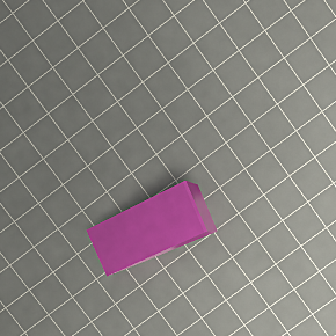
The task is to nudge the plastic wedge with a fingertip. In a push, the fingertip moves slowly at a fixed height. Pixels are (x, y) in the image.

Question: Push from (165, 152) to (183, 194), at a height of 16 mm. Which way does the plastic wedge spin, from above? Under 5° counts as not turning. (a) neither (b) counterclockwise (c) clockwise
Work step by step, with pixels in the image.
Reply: In the image, it goes mostly down.
The center of mass is at (162, 224).
The push's line passes right of the center of mass.
Pushing down, right of the center of mass, turns it clockwise.
Answer: c
